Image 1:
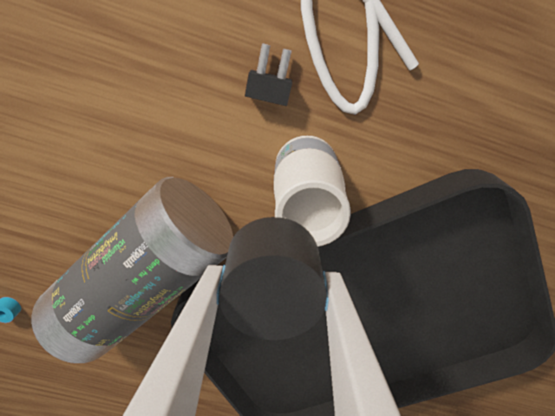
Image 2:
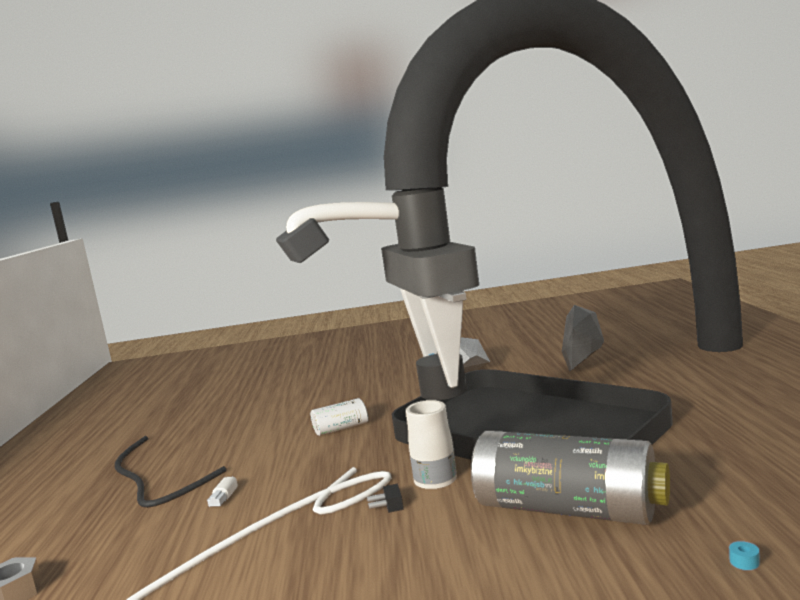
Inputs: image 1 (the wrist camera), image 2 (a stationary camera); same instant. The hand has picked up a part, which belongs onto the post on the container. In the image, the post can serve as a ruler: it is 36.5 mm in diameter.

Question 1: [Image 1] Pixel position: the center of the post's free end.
(312, 215)
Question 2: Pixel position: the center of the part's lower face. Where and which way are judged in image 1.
(273, 256)
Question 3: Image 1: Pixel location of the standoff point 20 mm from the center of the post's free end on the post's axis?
(315, 236)
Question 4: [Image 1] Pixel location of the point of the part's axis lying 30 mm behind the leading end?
(273, 300)
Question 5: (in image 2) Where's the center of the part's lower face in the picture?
(443, 392)
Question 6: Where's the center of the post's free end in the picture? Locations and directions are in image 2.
(425, 407)
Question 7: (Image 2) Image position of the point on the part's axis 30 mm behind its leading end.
(439, 359)
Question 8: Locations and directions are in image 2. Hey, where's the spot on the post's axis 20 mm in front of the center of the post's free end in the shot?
(422, 386)
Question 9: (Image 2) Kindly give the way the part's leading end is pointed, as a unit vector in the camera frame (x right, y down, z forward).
[0.15, 0.97, 0.17]
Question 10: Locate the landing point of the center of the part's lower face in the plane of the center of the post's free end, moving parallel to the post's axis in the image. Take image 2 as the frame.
(446, 409)
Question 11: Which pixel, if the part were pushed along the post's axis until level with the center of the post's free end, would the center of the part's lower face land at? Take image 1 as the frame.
(274, 237)
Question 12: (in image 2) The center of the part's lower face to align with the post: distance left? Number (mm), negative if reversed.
+18
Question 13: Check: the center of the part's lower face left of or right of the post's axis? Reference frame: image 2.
right
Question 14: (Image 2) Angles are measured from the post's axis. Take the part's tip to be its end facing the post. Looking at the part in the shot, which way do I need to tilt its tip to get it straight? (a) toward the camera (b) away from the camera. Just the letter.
b
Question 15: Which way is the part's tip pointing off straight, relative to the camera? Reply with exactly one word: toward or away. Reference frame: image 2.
toward
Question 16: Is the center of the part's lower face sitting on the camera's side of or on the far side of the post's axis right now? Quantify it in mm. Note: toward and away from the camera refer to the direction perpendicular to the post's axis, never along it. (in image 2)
camera's side, 13 mm
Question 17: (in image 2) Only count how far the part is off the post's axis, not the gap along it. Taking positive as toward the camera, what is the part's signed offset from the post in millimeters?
+13 mm
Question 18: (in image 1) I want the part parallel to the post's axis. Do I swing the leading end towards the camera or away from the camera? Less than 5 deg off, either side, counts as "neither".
neither
